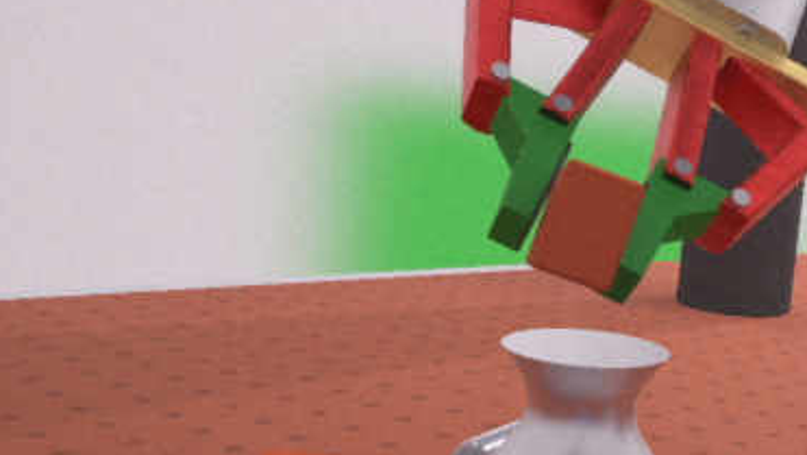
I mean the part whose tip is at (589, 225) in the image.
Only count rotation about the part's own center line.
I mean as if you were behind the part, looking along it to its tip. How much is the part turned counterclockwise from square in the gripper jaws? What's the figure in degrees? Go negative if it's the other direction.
-7

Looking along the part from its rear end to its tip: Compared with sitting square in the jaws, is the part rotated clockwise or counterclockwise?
Clockwise
